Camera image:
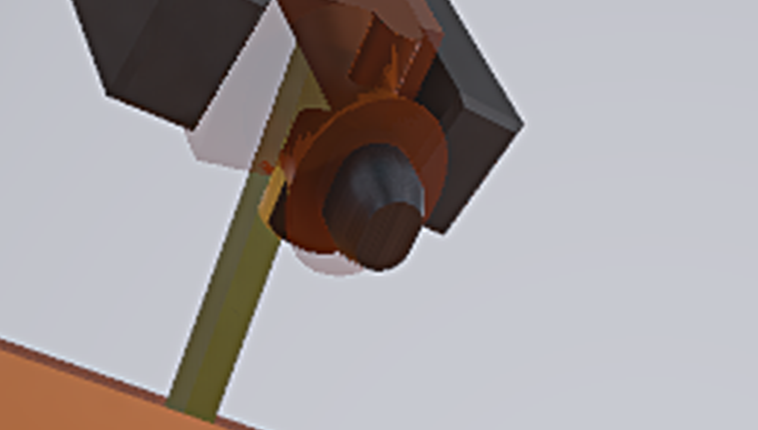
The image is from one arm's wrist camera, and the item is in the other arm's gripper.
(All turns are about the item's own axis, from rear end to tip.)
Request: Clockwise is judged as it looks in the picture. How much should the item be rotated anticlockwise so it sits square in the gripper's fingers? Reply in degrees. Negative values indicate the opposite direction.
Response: -10
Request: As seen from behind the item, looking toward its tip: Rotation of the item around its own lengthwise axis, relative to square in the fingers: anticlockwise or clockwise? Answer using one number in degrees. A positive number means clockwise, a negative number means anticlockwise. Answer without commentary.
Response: 10
